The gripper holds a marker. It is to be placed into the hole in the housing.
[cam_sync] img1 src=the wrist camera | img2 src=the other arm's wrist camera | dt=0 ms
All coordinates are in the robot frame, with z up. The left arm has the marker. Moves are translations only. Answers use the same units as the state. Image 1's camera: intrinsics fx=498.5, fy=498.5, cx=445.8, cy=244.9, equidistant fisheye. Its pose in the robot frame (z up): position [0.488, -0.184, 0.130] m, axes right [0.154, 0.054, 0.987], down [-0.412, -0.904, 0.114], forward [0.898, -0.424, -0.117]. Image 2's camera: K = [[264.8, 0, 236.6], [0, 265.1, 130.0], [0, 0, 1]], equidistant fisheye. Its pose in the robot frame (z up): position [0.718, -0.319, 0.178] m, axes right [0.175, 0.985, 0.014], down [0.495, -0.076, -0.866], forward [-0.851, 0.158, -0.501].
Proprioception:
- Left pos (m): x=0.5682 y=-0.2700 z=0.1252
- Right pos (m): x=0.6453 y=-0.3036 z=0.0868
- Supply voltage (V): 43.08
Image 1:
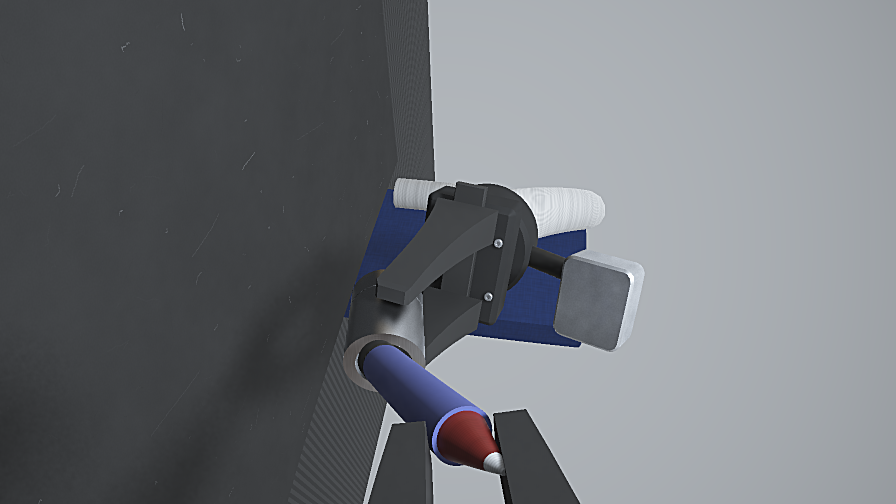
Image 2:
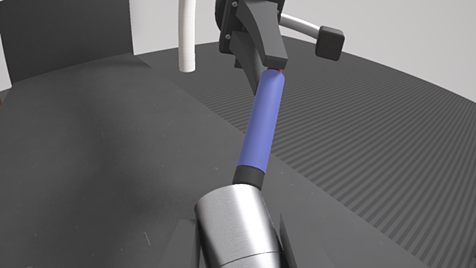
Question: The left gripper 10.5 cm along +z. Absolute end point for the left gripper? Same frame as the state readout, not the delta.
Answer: x=0.5682 y=-0.2700 z=0.2302
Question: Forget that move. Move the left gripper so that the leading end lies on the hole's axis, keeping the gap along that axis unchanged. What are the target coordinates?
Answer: x=0.5697 y=-0.2812 z=0.1269
